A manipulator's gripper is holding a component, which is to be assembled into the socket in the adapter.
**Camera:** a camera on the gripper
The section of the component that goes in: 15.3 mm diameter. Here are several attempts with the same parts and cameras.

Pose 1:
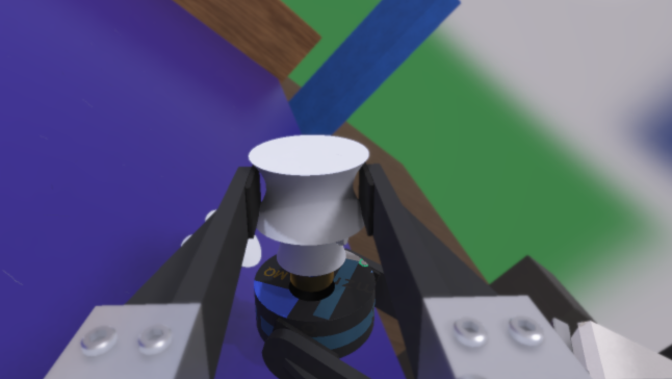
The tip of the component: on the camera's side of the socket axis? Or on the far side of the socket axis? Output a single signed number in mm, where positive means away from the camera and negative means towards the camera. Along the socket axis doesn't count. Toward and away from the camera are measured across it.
-0.2
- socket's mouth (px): (311, 285)
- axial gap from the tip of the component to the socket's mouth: 3.2 mm

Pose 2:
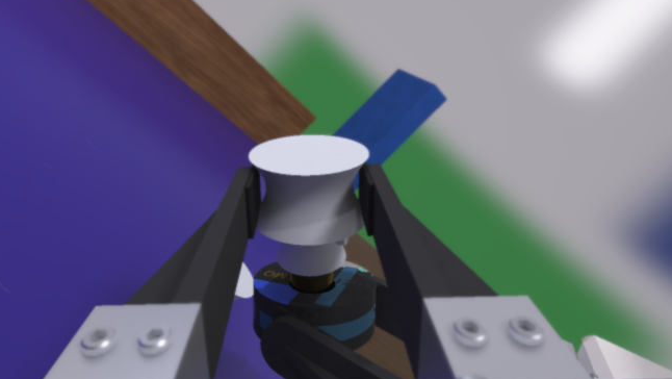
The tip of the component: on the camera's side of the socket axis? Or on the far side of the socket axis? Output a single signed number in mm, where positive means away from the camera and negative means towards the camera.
0.0
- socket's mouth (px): (312, 283)
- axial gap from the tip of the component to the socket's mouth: 1.8 mm

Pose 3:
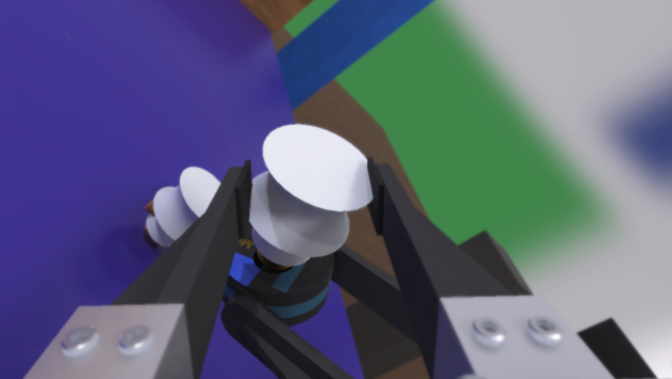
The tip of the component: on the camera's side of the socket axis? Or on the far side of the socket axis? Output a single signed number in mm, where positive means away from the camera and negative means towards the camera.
0.1
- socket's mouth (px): (274, 258)
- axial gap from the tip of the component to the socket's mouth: 2.5 mm

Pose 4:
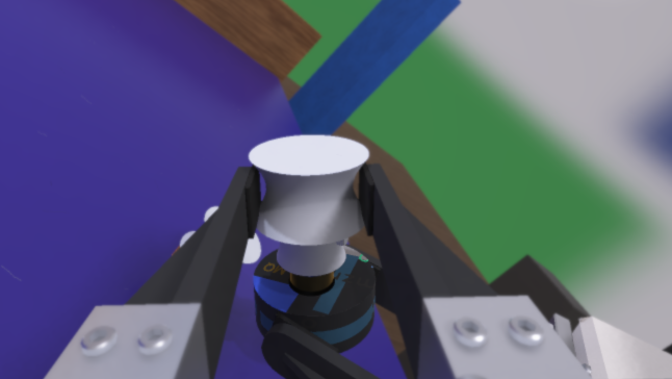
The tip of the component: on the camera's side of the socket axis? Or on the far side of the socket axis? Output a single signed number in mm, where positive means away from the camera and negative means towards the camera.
0.0
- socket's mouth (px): (311, 280)
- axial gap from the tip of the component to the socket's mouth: 1.0 mm

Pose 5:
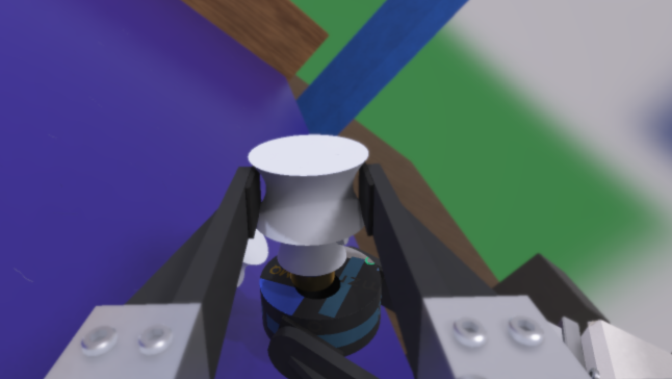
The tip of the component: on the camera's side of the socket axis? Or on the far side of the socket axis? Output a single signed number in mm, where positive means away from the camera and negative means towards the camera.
0.0
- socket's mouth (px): (317, 283)
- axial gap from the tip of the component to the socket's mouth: 2.4 mm

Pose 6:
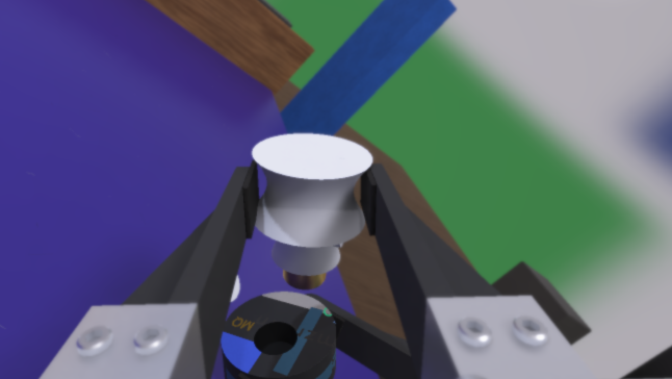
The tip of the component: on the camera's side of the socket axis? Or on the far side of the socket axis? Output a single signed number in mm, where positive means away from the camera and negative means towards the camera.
-1.2
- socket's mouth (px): (275, 337)
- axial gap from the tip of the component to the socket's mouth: 27.0 mm

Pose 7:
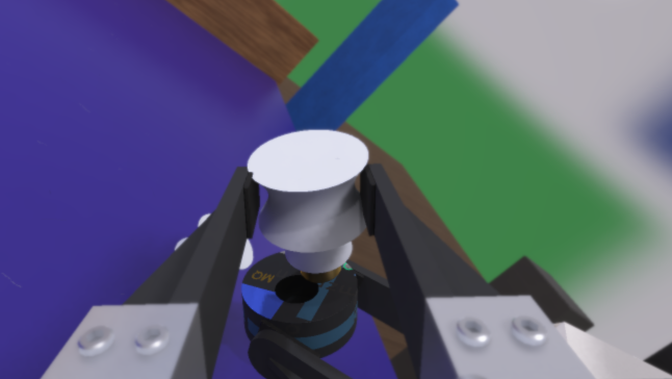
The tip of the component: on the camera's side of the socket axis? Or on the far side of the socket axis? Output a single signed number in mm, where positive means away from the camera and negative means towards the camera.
0.1
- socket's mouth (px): (296, 288)
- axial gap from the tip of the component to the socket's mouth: 8.6 mm

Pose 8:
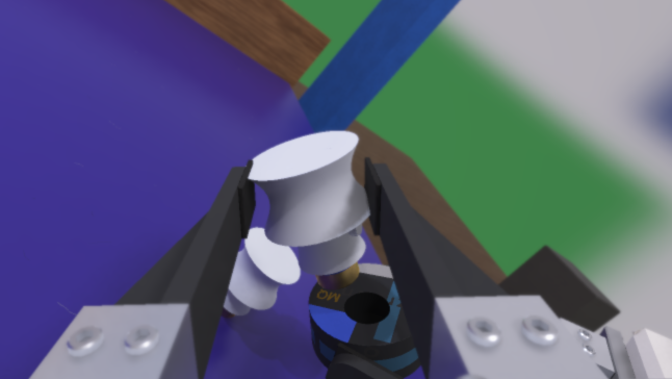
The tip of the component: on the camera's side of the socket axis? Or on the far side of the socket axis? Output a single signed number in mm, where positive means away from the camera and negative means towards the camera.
-0.9
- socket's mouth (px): (366, 307)
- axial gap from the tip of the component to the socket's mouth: 14.1 mm
